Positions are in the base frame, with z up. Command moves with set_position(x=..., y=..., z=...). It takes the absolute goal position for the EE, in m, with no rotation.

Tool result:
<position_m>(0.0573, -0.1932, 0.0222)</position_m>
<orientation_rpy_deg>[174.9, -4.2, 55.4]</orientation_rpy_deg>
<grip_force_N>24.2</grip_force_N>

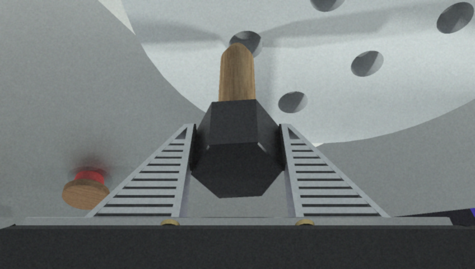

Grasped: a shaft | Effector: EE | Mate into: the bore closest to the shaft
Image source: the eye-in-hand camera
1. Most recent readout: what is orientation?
[174.9, -4.2, 55.4]
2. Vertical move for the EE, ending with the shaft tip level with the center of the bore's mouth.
set_position(x=0.0573, y=-0.1932, z=0.0156)
